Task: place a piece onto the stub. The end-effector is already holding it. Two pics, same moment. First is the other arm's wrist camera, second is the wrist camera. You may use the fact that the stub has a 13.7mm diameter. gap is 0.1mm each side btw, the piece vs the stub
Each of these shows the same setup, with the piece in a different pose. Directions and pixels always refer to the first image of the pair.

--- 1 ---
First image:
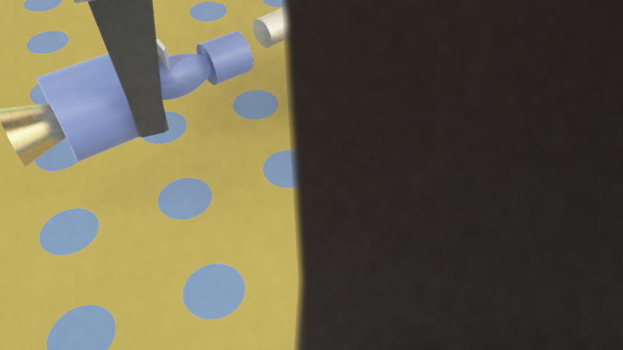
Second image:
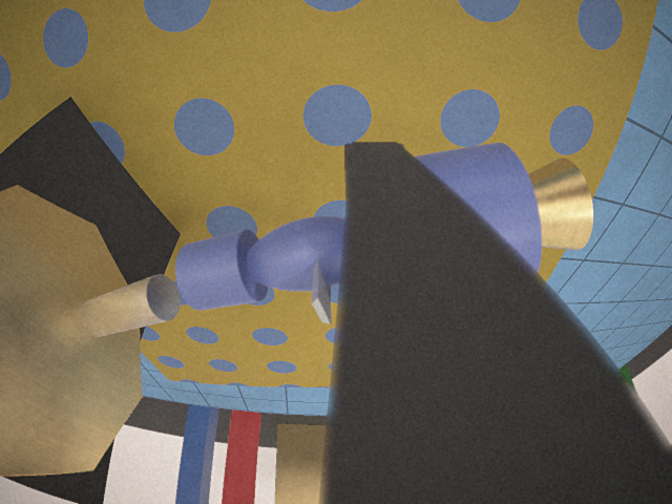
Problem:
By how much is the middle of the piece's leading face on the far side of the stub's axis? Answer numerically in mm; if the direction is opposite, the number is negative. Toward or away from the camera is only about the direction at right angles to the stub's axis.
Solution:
3
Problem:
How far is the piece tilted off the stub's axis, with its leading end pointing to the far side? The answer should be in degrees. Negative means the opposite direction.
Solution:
-6
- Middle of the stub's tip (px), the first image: (261, 33)
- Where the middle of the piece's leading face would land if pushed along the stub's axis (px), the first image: (262, 41)
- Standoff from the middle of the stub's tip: 11 mm

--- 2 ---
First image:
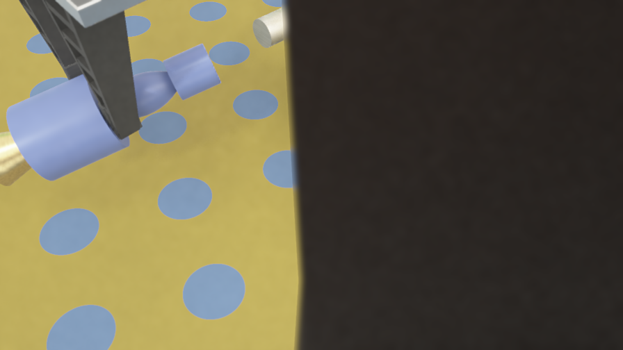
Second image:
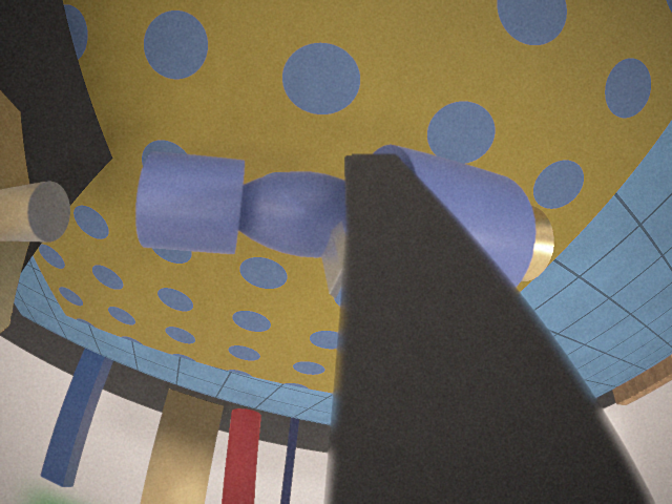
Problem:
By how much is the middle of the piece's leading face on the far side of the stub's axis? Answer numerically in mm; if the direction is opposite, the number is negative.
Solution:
4
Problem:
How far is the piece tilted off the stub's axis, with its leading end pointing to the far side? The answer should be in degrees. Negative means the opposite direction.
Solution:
-24
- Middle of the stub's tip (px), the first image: (261, 33)
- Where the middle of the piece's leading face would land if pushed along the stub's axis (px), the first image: (260, 40)
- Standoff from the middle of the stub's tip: 27 mm

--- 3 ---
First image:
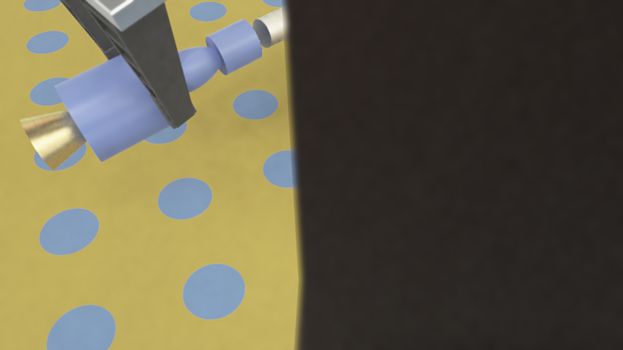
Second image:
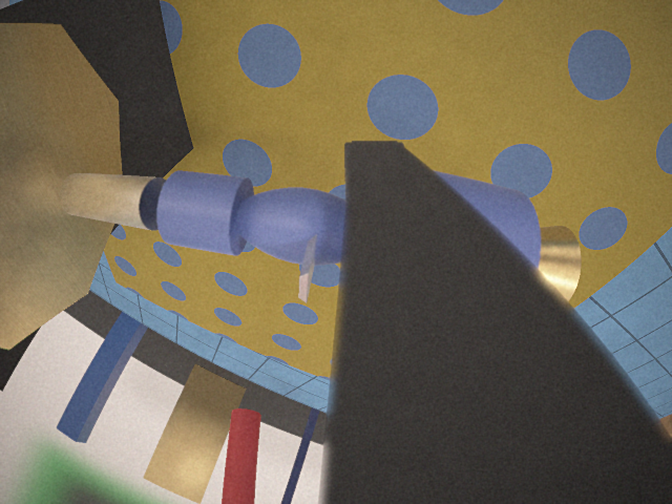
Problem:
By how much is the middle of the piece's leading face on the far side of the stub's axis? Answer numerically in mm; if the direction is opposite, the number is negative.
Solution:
2
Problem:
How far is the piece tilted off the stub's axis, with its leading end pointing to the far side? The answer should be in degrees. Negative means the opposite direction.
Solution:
-11
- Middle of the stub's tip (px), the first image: (261, 33)
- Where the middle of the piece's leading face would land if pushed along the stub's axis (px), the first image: (260, 34)
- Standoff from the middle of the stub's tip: 5 mm

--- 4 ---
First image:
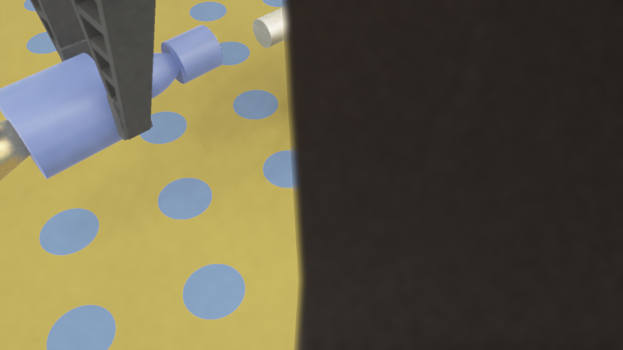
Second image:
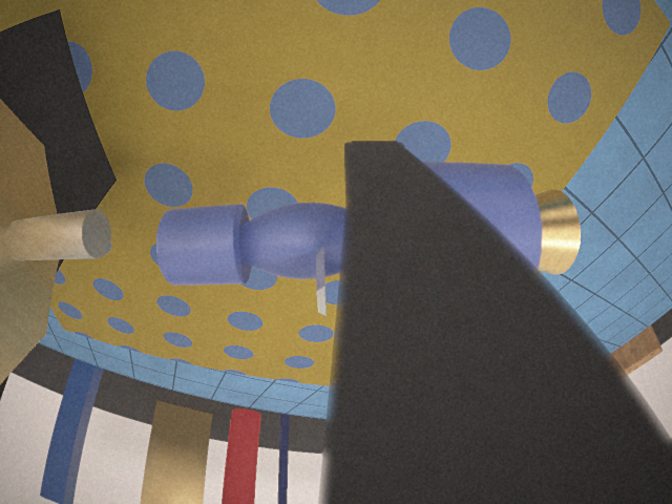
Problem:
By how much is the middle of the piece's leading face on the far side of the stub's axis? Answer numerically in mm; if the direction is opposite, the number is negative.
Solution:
0
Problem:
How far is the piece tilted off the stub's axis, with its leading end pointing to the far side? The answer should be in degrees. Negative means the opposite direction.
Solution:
-2
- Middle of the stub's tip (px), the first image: (261, 33)
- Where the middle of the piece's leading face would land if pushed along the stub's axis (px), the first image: (257, 24)
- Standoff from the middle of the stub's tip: 26 mm

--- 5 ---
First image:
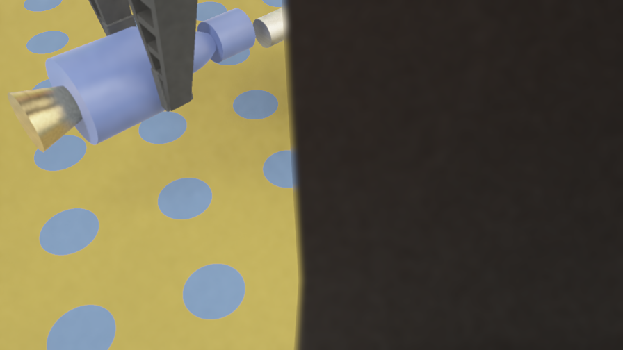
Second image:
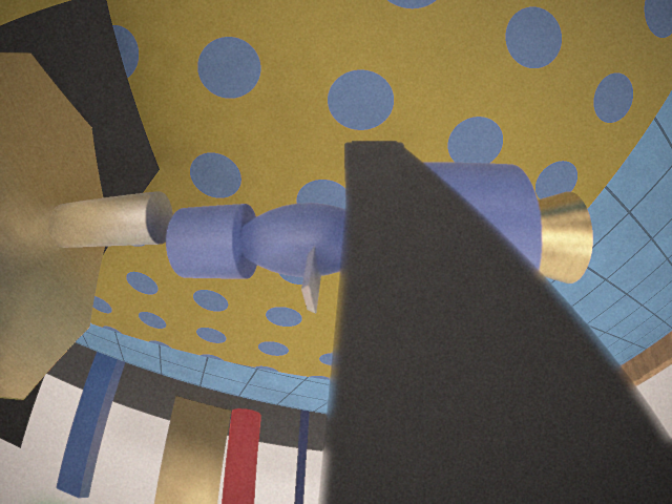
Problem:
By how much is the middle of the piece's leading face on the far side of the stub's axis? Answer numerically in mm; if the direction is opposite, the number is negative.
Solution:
7
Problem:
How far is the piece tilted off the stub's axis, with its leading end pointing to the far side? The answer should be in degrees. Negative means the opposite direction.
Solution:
4
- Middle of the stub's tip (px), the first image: (261, 33)
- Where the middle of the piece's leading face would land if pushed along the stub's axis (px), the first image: (249, 25)
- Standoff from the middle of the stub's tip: 4 mm

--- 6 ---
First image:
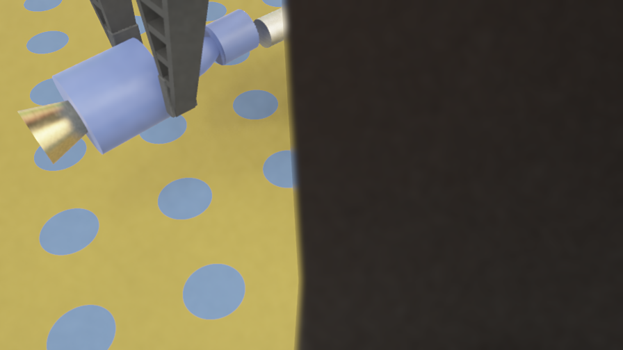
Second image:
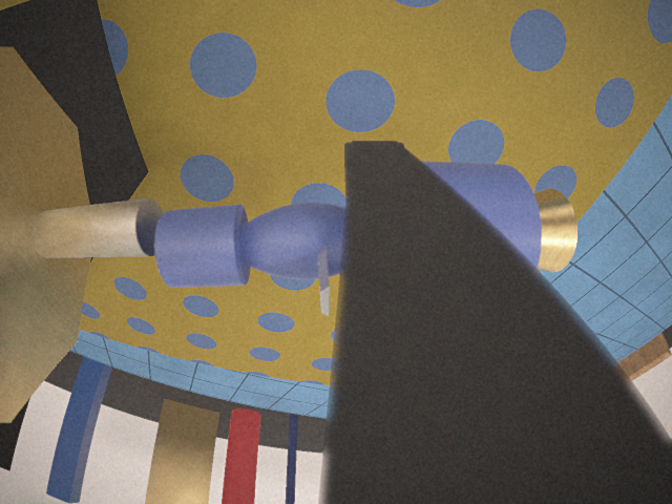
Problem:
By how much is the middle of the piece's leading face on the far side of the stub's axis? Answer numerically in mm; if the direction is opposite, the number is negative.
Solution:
5
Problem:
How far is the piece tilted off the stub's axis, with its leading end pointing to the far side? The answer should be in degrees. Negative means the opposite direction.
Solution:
-5
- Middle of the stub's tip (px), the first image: (261, 33)
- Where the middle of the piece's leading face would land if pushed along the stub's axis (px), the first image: (253, 26)
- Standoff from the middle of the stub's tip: 3 mm
